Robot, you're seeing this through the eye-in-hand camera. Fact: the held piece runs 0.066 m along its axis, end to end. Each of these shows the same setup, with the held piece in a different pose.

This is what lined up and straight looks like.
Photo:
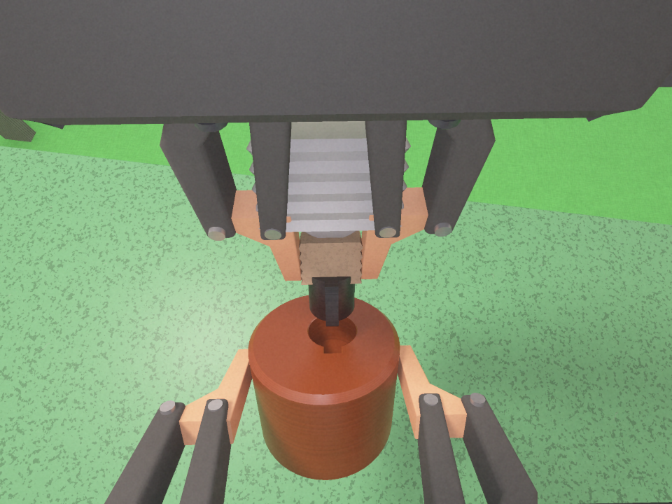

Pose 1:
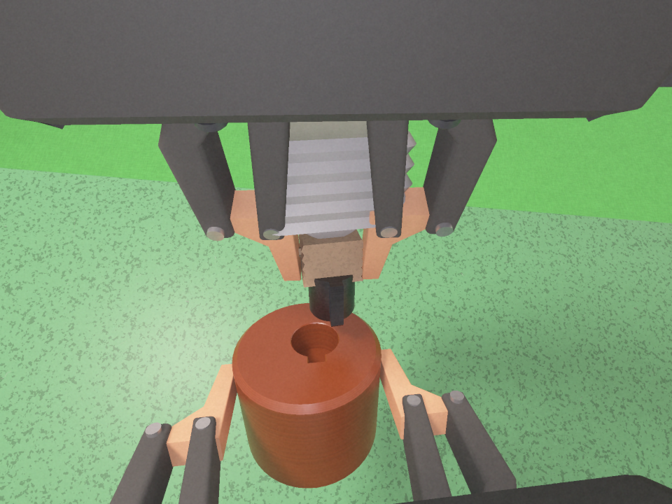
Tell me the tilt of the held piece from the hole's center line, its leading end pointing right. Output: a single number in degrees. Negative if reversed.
0
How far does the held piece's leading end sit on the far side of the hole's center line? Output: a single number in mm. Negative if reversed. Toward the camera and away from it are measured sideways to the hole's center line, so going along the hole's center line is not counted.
-0.9

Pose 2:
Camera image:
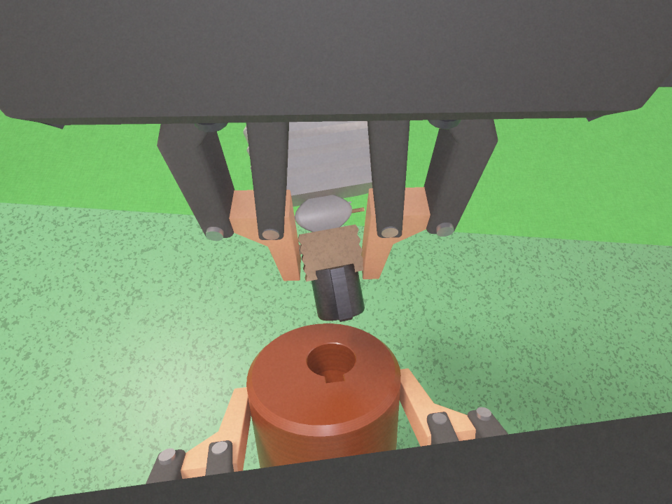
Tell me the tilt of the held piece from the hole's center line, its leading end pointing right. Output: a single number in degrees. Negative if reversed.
9
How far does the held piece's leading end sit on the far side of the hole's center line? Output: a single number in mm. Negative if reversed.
-3.1

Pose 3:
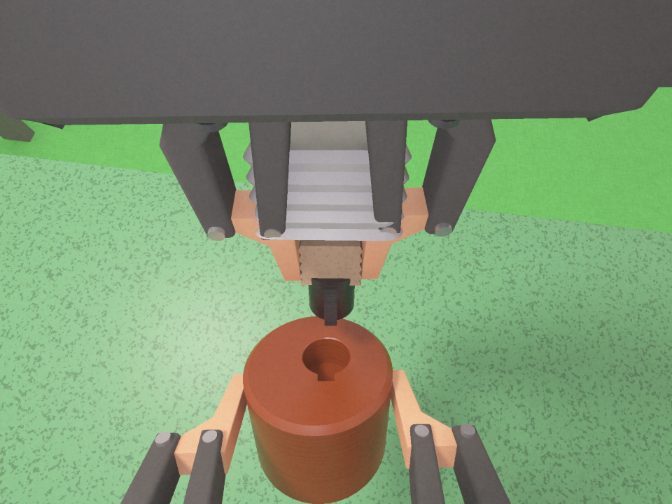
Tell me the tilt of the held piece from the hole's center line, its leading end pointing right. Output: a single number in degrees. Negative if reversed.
0
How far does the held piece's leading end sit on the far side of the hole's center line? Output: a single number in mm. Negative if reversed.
5.2

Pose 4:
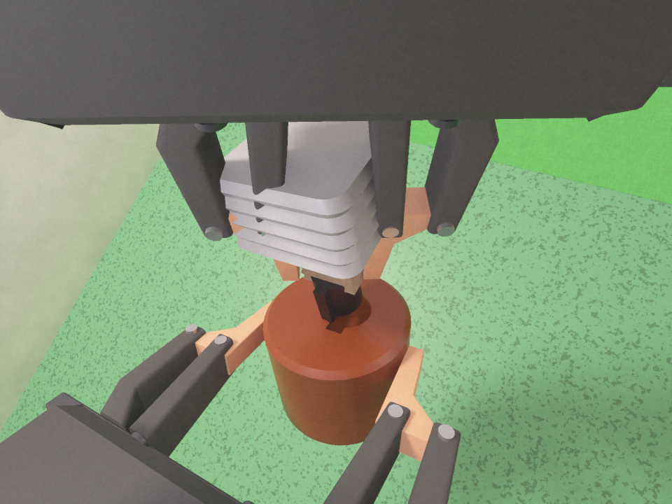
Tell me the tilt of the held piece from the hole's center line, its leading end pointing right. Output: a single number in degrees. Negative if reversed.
6
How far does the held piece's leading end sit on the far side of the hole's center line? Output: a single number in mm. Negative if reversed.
0.5

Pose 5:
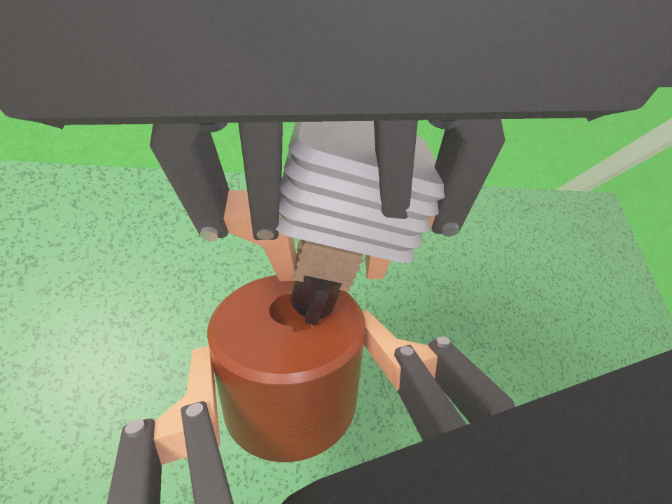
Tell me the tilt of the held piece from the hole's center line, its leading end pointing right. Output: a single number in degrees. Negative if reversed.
-13
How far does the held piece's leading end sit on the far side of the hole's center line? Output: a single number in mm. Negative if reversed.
0.0

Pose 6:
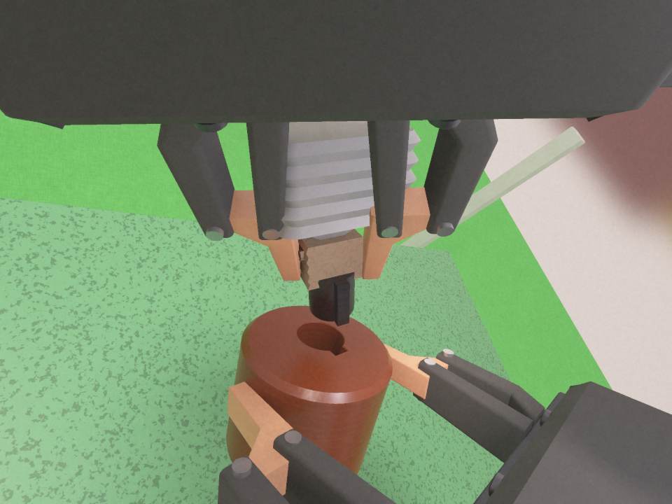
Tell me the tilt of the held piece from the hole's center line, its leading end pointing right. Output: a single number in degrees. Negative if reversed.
12
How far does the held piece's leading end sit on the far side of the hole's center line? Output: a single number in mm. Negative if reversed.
-1.3

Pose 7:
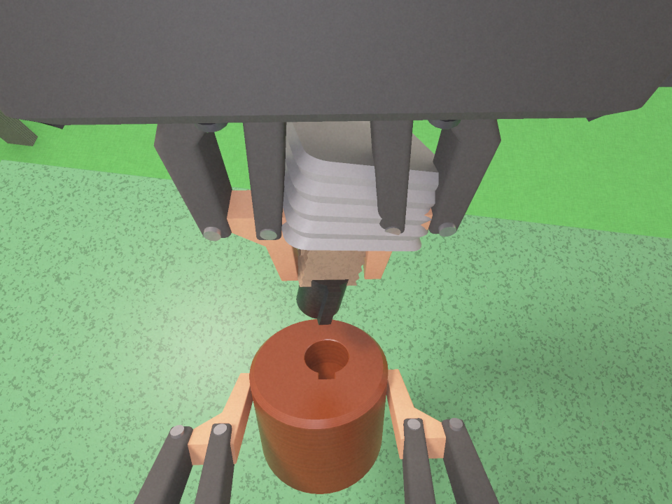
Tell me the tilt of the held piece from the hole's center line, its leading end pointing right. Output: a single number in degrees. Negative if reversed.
-13
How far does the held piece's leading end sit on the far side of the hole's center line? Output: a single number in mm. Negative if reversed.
-1.5
